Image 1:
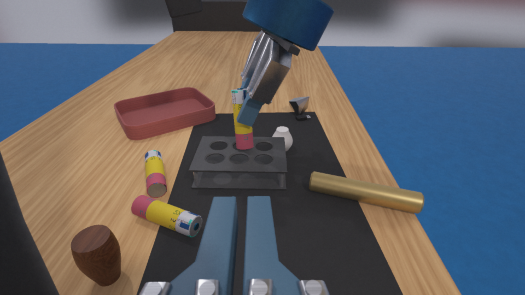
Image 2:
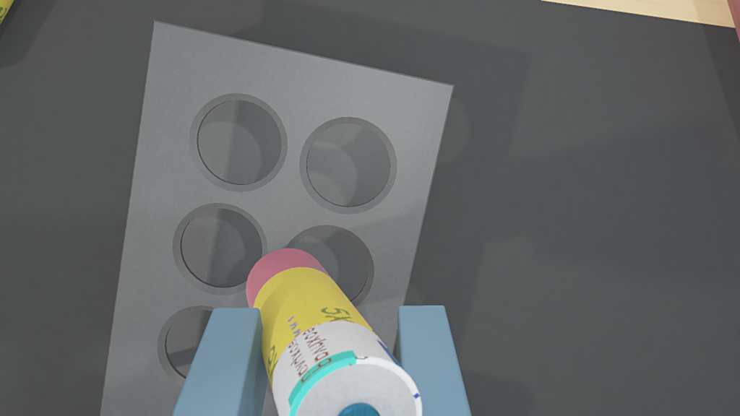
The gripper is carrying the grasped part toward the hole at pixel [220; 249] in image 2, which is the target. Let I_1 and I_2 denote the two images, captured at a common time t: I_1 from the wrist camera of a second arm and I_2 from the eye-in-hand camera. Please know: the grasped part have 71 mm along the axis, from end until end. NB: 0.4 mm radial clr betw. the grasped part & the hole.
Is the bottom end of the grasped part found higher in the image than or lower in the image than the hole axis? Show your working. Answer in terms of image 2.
Leading end at x=286, y=287, hole at x=220, y=249
Gap along the axis ≈ 2.9 mm
Pushed straight in, it lands at x=288, y=283
Its miss has a component of 33.9 px toward the bottom of the picture
Scale that way ≈ 3.66 px/mm
Offset = 33.9 / 3.66 = 9.3 mm
Answer: Lower
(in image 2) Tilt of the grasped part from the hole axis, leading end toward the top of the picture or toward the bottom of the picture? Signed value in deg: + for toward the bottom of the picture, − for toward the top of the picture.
1
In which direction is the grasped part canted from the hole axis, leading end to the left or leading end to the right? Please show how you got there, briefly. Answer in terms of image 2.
Leading end at x=286, y=287
50 mm back along its center line: x=327, y=367
If it were straight, that would be at x=246, y=376
The difference has a component of 79.7 px to the right
At about 5.61 px/mm, that's 79.7 / 5.61 = 14.2 mm
Its rear end leans asin(14.2 / 50) = 16° that way, so its leading end points to the left
Answer: Left
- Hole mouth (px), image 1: x=239, y=157
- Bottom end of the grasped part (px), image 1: x=245, y=147
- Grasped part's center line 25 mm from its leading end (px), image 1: x=243, y=127
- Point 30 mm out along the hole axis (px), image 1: x=238, y=135
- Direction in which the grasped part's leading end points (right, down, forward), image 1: [0.06, 0.96, 0.28]
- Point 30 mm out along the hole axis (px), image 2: x=184, y=285
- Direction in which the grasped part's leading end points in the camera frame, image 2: [-0.28, -0.16, 0.95]
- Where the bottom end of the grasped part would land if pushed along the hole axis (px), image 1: x=245, y=149
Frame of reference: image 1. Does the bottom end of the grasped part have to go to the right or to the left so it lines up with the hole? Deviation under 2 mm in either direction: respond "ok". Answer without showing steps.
Left
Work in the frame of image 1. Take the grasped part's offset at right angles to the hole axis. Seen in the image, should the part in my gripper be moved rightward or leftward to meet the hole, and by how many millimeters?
Leftward, 7.5 mm
